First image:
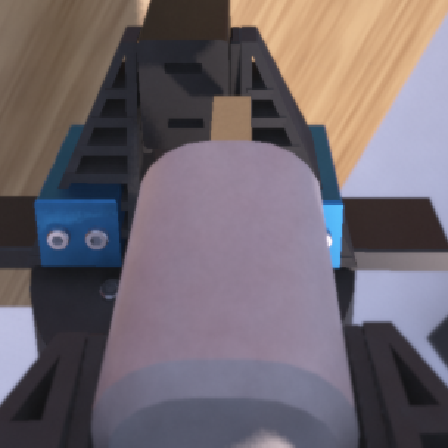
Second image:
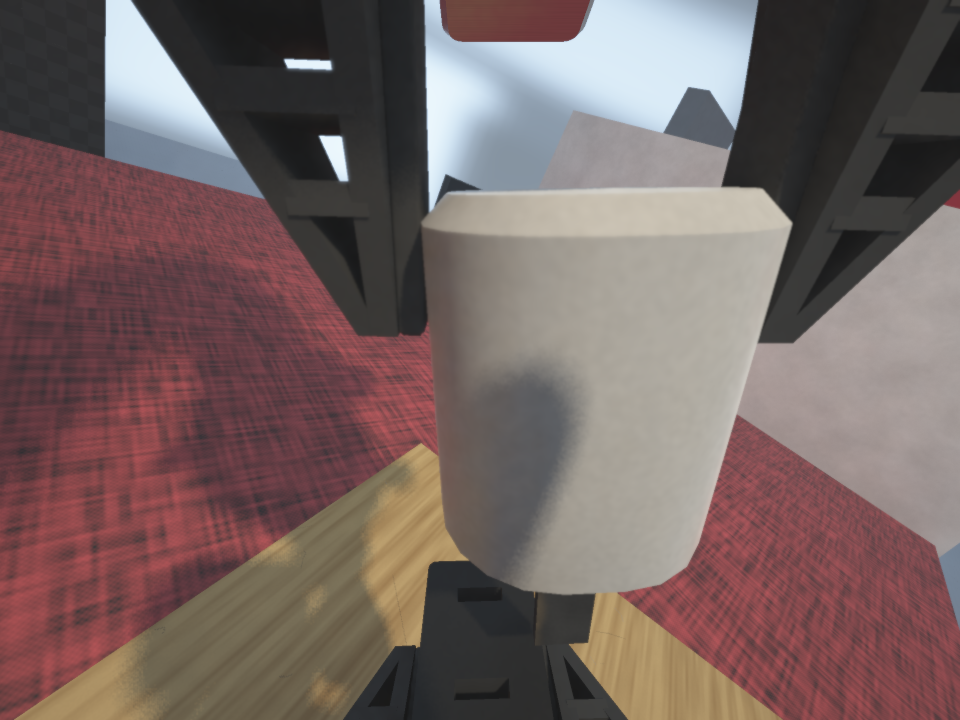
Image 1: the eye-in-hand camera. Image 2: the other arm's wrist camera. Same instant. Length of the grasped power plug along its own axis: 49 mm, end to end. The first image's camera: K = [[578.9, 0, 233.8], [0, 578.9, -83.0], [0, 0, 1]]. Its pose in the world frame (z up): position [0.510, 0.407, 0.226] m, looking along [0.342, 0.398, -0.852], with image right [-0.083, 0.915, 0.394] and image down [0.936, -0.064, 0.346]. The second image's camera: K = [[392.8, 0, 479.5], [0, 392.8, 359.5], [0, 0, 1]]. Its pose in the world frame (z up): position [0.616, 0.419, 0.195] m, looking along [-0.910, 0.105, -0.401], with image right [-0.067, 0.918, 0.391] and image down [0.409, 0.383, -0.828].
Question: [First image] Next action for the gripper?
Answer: Move the grasped power plug 9.3 mm left and 1.1 mm away from the camera. Then slide it straight in.

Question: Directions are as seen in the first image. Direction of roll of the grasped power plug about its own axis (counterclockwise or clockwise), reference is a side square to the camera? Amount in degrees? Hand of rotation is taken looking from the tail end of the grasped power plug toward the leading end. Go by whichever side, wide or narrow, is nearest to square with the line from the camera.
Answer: counterclockwise, 2°

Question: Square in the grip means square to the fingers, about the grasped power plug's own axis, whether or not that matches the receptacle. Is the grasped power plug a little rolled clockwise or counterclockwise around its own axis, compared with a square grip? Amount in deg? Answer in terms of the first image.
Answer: counterclockwise, 1°

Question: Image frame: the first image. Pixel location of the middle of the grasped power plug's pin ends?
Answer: [232, 128]

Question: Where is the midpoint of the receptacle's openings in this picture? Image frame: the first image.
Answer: [184, 96]

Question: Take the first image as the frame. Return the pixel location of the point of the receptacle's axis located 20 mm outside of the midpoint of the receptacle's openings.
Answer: [173, 176]

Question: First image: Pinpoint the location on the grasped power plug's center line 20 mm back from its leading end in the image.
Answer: [230, 223]

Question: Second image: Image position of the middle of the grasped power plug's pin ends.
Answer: [549, 589]

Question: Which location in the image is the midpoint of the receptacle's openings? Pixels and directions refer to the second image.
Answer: [480, 636]

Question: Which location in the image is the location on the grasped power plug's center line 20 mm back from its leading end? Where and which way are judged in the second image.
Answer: [559, 470]

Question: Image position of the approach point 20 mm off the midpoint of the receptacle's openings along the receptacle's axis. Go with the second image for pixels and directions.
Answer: [478, 534]

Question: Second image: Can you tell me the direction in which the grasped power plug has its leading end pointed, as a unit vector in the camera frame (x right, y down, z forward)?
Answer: [0.02, 0.91, 0.41]

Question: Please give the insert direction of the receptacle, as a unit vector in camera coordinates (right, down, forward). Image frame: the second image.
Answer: [0.01, 0.91, 0.41]

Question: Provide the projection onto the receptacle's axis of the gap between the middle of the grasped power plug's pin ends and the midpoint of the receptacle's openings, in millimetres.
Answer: 9.2 mm

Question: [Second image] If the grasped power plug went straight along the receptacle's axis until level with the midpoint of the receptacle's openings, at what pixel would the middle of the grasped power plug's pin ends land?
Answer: [545, 632]

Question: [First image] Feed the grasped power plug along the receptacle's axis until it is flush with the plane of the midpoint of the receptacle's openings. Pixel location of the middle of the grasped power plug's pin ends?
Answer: [233, 95]

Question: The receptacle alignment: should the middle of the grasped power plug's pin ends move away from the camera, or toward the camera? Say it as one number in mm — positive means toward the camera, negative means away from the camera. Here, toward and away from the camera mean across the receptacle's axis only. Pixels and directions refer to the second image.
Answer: 1.5
